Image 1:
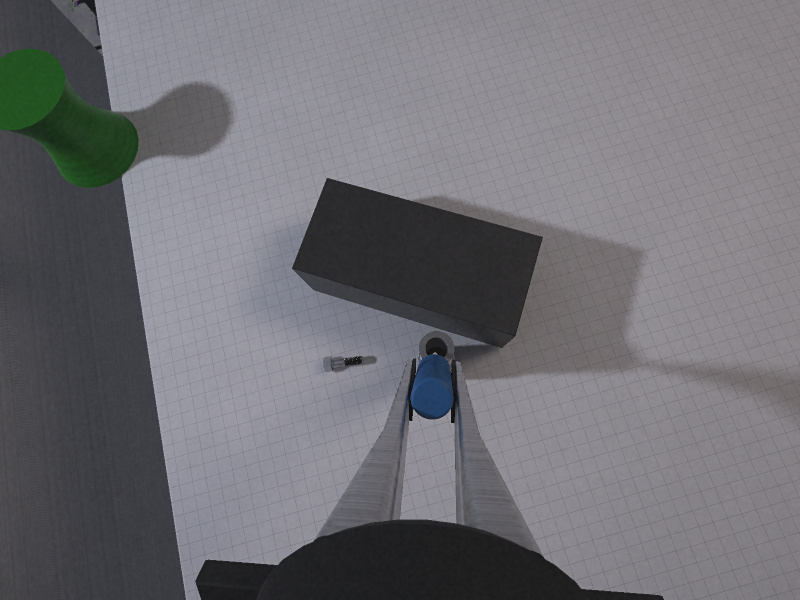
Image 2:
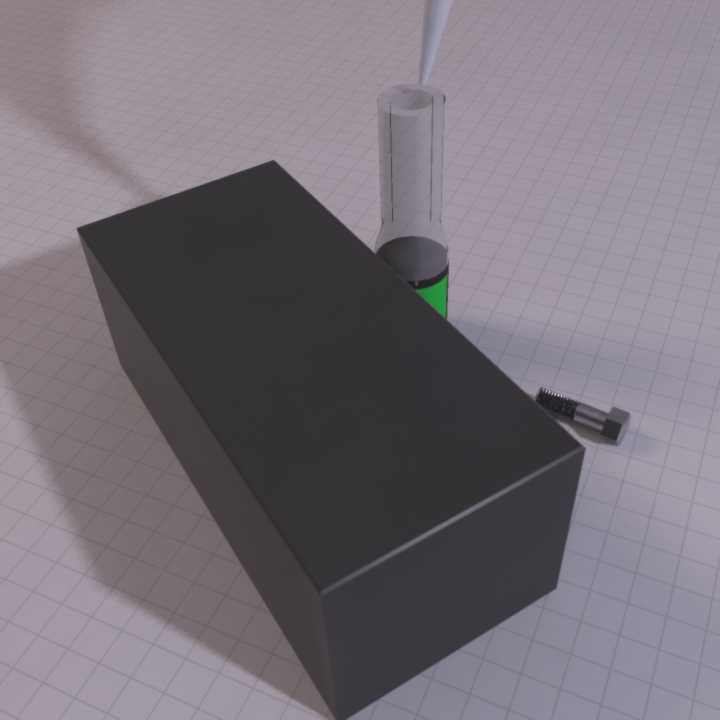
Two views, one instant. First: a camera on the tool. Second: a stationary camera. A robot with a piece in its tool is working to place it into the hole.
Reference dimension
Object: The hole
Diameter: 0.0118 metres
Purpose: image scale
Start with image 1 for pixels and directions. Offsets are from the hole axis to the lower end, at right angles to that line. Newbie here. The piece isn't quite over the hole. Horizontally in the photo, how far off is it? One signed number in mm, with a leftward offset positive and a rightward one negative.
+0.9 mm
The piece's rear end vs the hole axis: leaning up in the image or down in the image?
down
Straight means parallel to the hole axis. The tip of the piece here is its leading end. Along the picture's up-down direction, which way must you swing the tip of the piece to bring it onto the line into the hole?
Downward
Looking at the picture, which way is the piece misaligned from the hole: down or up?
Down
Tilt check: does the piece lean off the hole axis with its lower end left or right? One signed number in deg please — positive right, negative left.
1
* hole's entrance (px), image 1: [436, 348]
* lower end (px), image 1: [435, 354]
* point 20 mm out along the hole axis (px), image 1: [437, 343]
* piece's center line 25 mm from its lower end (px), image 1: [434, 363]
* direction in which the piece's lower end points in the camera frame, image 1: [0.08, -0.06, 0.99]
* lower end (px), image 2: [422, 83]
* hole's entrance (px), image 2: [411, 99]
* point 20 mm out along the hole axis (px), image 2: [411, 26]
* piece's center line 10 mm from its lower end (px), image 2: [429, 45]
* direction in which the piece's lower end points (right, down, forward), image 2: [-0.16, 0.84, 0.52]
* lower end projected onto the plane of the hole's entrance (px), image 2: [422, 95]
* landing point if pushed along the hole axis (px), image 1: [435, 355]
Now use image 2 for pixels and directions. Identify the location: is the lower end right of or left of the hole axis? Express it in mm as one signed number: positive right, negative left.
2.9
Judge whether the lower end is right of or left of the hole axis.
right
